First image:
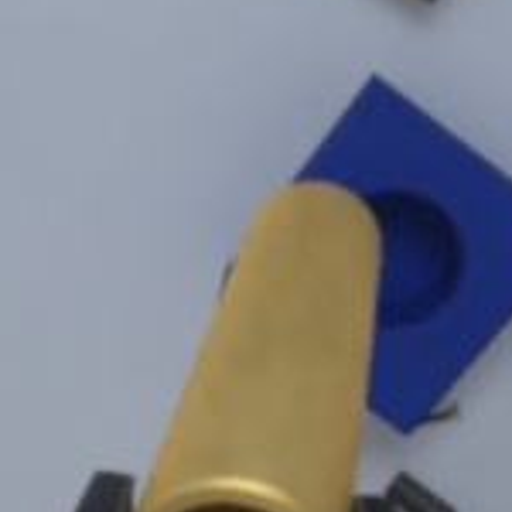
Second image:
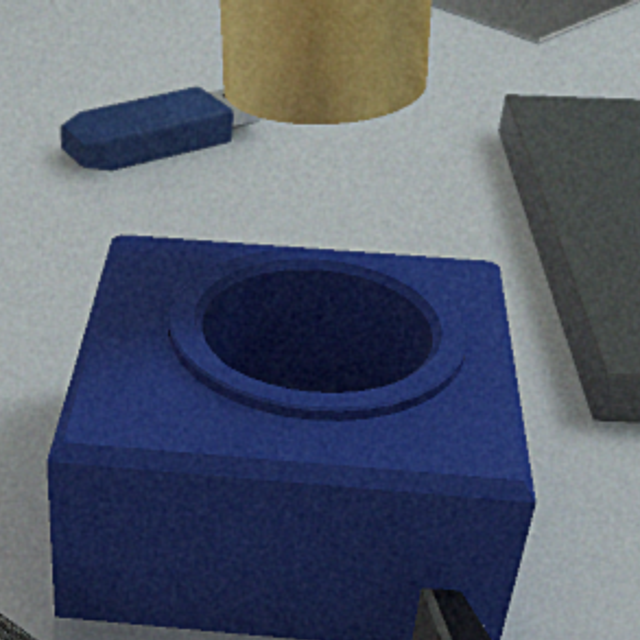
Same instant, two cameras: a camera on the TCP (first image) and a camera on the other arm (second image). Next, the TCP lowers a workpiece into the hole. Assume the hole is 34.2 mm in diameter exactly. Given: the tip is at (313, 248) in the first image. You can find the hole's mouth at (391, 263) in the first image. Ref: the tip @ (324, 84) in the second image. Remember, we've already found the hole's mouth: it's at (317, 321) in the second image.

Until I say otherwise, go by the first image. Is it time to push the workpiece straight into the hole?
Not yet. Tilt the workpiece's rear end 4° right and 3° closer to the camera, pivoting on its tip. Move the workpiece 18 mm right and 13 mm farther from the camera. Then slide it straight in.
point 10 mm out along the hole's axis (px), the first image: (393, 275)
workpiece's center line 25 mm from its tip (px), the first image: (302, 288)
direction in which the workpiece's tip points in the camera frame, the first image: [0.13, -0.46, 0.88]
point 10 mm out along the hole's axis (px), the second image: (324, 261)
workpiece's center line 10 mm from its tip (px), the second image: (324, 15)
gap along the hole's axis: 27 mm
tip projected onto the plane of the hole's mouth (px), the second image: (308, 248)
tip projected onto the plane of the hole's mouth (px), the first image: (314, 217)
